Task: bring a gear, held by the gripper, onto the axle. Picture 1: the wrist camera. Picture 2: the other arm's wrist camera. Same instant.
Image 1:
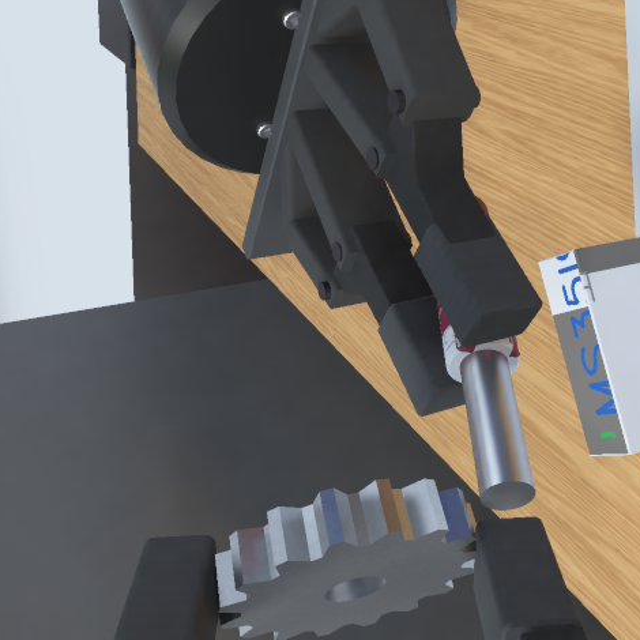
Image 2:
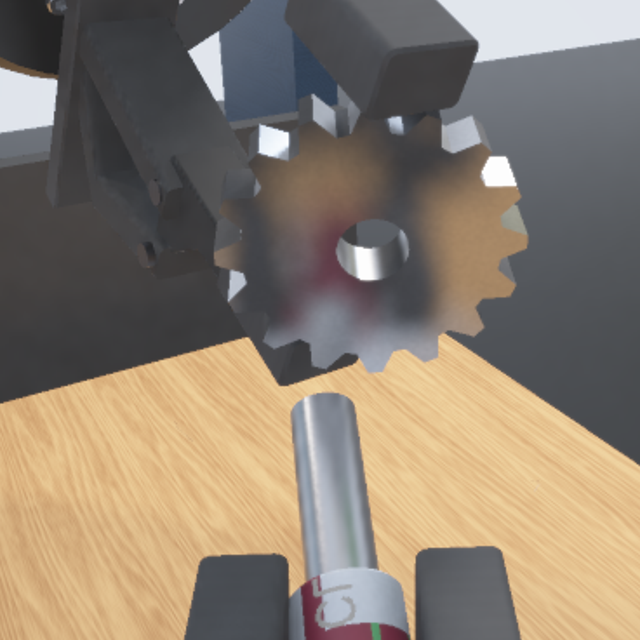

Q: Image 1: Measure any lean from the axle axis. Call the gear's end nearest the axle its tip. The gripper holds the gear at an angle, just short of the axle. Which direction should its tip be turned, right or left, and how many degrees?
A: Right, 9 degrees

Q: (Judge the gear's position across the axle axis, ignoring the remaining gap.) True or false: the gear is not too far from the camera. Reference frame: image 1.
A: True

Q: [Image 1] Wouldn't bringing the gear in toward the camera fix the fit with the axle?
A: No

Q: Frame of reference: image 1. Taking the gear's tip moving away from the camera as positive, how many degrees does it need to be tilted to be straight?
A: 8°

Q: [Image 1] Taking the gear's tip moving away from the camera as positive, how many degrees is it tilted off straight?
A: -8°
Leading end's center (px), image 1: (345, 540)
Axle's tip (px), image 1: (508, 496)
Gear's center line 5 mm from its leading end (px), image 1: (351, 571)
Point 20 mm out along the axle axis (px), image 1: (530, 618)
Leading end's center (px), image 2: (373, 250)
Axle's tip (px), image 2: (322, 412)
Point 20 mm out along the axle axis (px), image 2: (310, 308)
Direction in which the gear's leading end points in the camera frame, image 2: [0.10, 0.48, -0.87]
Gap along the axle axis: 5.7 mm
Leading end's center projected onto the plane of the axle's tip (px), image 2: (378, 281)
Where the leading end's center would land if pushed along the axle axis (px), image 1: (344, 507)

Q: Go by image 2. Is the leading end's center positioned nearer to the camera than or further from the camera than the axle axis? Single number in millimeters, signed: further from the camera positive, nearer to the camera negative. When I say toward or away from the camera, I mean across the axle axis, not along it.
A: -25.3
